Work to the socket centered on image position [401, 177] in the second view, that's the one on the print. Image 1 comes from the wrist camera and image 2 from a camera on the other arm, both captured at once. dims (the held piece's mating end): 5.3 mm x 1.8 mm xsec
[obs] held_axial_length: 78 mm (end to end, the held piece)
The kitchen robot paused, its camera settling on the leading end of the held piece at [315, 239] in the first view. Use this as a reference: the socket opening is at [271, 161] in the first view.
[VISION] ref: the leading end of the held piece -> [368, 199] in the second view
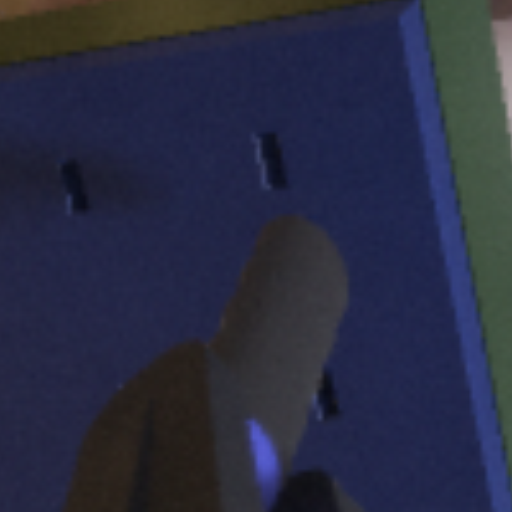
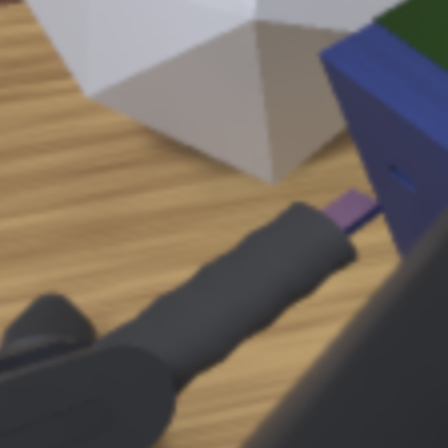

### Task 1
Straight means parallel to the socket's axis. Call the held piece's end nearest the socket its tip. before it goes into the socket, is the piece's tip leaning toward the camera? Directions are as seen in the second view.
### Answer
no
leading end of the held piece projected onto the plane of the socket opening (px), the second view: [416, 168]

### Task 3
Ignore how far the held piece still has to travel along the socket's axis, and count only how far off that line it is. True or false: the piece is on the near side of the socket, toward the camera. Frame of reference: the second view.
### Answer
True

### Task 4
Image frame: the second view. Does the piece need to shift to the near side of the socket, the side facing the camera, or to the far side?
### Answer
far
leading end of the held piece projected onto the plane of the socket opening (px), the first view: [335, 213]
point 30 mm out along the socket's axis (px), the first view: [170, 270]
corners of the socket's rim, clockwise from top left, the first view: [255, 136], [274, 133], [286, 185], [267, 188]

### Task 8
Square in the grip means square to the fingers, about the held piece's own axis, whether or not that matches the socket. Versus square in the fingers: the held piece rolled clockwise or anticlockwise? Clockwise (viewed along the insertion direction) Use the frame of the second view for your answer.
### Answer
clockwise

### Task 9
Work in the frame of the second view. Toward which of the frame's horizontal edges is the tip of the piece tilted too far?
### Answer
Toward the top edge

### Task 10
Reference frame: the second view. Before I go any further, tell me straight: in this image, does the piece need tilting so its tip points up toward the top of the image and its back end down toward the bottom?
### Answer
No
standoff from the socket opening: 7.5 mm

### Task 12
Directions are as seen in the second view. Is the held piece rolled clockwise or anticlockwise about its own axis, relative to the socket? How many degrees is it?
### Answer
0°
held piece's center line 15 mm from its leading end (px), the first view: [284, 317]
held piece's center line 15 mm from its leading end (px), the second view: [273, 268]
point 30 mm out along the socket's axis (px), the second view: [202, 305]
